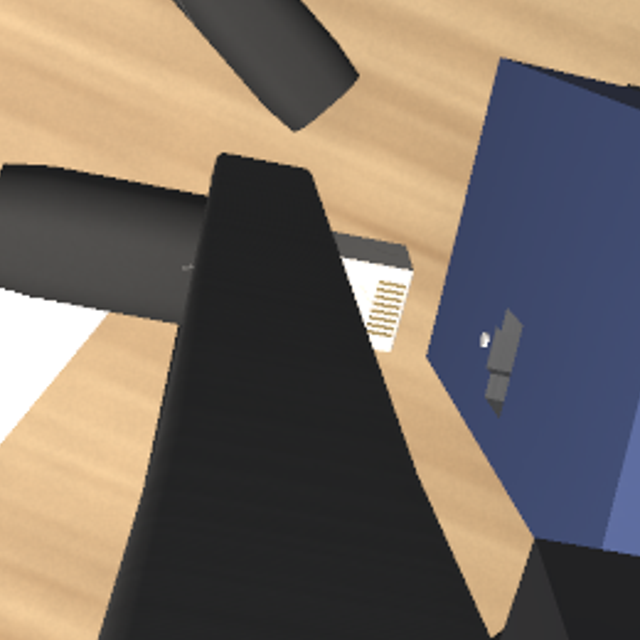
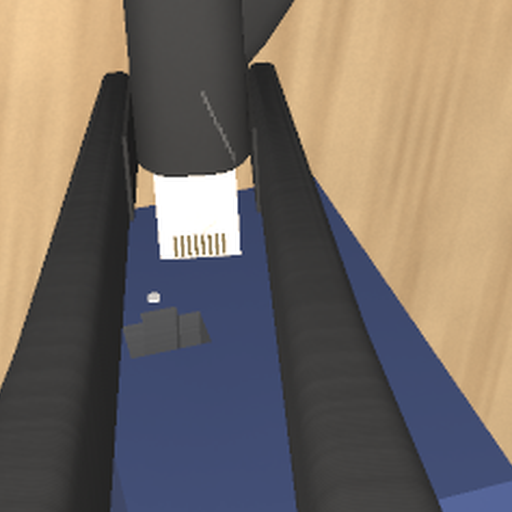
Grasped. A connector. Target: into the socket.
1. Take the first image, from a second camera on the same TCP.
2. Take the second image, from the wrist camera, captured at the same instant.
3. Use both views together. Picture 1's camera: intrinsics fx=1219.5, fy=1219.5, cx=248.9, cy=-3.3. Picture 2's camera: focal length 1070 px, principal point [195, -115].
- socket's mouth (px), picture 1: [503, 362]
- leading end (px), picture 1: [399, 298]
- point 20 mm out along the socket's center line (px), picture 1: [353, 329]
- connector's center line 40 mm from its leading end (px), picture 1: [87, 239]
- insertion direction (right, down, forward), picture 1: [0.97, 0.23, 0.07]
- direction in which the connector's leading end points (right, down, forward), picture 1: [0.98, 0.20, 0.07]
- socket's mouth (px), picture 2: [166, 334]
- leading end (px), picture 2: [200, 244]
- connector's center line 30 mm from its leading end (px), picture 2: [186, 60]
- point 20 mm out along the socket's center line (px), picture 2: [160, 219]
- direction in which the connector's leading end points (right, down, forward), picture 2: [0.06, 0.96, 0.28]
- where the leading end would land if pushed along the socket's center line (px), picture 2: [204, 332]
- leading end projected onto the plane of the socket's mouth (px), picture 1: [516, 324]
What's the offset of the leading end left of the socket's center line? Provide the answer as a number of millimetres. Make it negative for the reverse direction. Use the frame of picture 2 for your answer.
-5.7
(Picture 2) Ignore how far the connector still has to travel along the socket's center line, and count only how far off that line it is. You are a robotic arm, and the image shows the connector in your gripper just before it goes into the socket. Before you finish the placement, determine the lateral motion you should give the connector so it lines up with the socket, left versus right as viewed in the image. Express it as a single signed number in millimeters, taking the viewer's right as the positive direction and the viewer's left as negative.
-5.7 mm
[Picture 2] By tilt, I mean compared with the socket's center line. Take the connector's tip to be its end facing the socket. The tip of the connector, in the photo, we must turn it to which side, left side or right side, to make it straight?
left
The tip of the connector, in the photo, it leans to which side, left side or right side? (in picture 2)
right
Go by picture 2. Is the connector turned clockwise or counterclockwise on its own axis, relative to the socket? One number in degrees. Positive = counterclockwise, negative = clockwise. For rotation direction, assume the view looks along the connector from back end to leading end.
-13.8
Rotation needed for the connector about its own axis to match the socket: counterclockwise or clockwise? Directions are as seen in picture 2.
counterclockwise
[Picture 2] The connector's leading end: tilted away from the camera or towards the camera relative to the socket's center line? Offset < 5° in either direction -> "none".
none
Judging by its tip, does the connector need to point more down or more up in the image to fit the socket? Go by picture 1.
down
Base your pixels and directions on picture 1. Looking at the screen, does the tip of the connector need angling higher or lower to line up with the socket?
Lower
